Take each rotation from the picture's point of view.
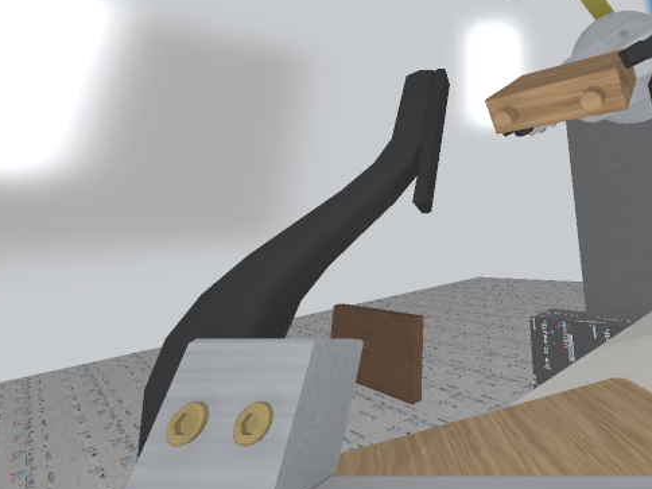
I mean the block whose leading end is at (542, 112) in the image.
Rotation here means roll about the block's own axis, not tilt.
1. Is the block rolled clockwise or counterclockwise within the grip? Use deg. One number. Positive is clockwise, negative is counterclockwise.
+17
